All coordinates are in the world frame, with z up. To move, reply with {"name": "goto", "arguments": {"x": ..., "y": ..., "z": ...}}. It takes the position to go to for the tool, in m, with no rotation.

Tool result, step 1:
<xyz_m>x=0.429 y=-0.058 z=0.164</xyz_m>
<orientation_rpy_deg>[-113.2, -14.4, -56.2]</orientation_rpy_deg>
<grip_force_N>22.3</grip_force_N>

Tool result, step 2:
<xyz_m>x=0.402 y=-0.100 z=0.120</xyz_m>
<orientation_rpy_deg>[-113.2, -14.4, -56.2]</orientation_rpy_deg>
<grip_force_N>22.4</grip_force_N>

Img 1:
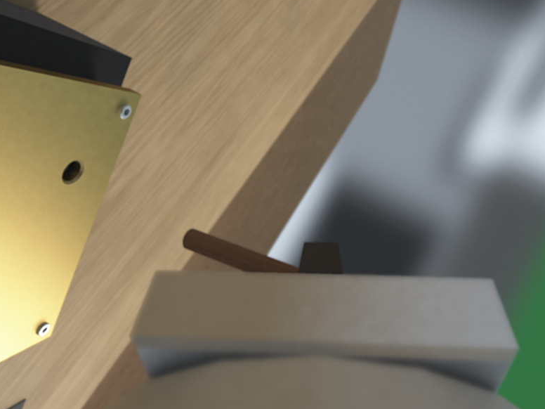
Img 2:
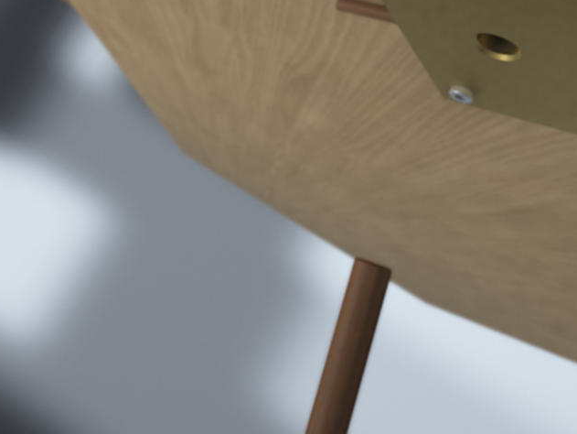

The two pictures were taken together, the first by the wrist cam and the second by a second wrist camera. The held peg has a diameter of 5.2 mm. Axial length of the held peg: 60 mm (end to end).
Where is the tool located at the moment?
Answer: x=0.402 y=-0.100 z=0.120

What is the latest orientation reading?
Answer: [-113.2, -14.4, -56.2]

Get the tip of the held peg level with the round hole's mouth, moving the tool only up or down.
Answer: {"name": "goto", "arguments": {"x": 0.402, "y": -0.100, "z": 0.083}}

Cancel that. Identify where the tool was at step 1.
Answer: x=0.429 y=-0.058 z=0.164

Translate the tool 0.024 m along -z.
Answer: {"name": "goto", "arguments": {"x": 0.402, "y": -0.100, "z": 0.096}}
